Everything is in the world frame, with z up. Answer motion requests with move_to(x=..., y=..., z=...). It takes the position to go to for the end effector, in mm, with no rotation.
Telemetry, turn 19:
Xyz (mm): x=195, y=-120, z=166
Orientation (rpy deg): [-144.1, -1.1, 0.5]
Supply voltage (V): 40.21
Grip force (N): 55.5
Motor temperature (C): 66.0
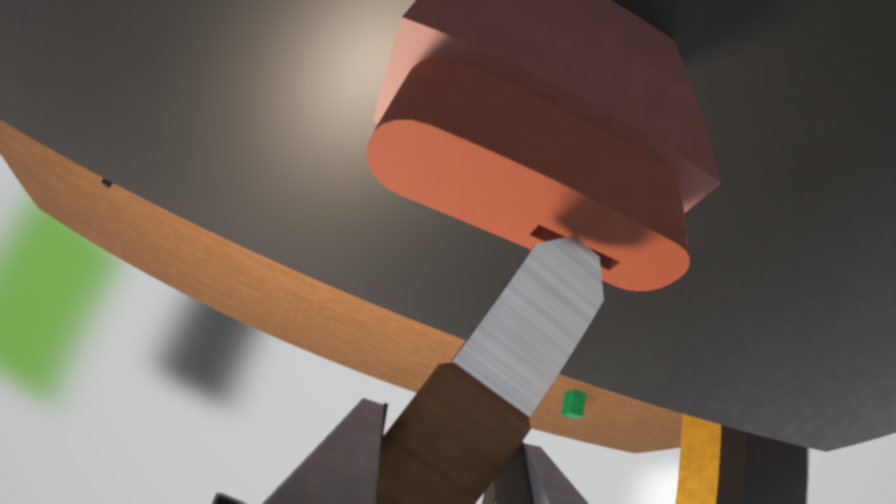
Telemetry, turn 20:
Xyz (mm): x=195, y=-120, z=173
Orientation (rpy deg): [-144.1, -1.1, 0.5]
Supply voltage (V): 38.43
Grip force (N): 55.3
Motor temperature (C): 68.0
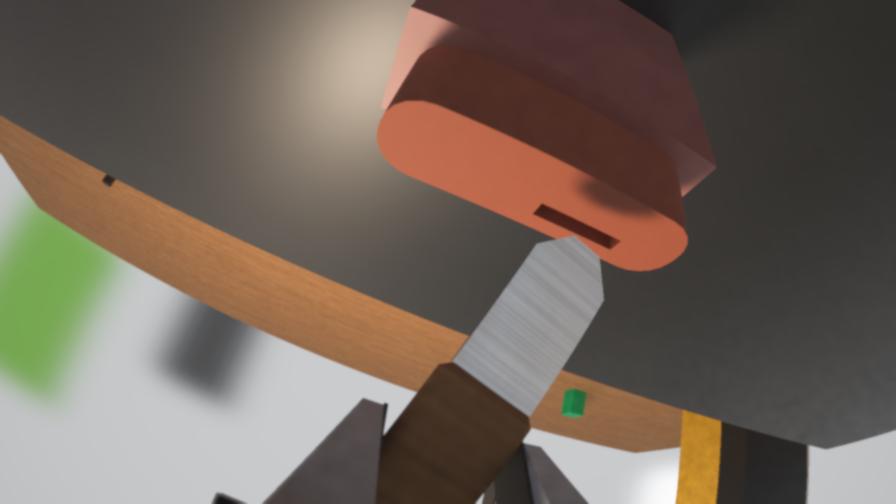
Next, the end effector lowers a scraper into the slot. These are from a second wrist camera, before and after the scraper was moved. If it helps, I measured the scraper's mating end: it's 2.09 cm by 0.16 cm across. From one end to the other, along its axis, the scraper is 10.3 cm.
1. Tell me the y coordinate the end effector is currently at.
-120
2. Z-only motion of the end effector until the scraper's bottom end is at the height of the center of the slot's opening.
move_to(x=195, y=-120, z=165)
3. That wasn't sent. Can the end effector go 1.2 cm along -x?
move_to(x=183, y=-120, z=173)
